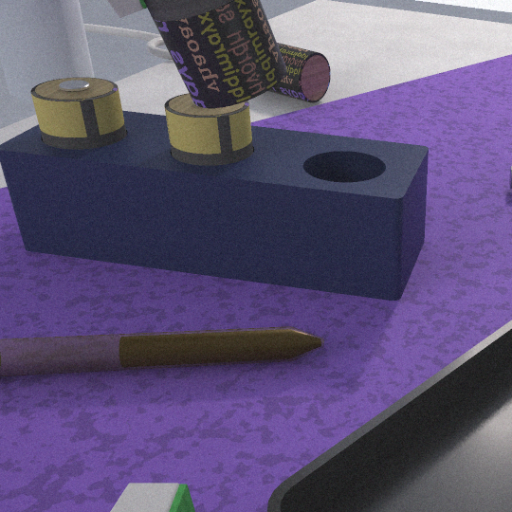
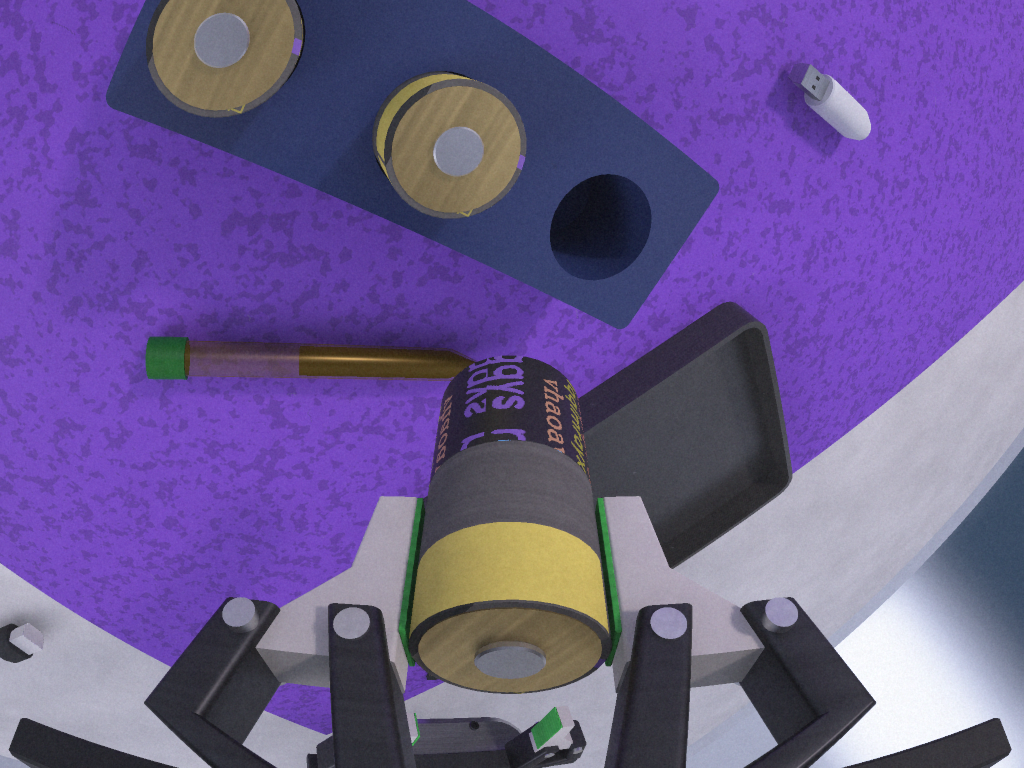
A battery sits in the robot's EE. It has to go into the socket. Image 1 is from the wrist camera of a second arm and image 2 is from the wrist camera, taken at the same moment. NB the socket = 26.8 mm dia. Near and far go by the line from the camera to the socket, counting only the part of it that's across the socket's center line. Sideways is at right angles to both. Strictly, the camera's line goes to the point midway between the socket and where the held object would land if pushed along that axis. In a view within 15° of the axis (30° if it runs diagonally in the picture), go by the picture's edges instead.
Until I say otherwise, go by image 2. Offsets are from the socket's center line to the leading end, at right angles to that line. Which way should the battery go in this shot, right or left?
It should go right.

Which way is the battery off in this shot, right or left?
It's off to the left.
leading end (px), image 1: (240, 84)
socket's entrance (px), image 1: (344, 166)
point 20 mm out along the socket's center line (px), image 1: (343, 105)
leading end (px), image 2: (510, 412)
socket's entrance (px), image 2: (602, 228)
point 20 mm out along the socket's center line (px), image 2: (645, 261)
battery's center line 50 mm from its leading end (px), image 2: (510, 656)
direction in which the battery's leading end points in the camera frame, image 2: [0.00, -0.59, 0.80]
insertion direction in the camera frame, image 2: [-0.32, -0.55, 0.77]
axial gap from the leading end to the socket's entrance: 34.2 mm
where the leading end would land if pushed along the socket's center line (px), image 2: (463, 326)
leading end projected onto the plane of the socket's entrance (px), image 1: (251, 204)

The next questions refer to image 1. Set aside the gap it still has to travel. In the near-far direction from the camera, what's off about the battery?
It's too near the camera.

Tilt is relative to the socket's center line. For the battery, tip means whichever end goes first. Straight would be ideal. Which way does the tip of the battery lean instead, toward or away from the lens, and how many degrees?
Away from the lens, 5.1°

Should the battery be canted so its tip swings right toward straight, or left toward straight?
Left

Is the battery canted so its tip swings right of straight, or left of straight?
Right
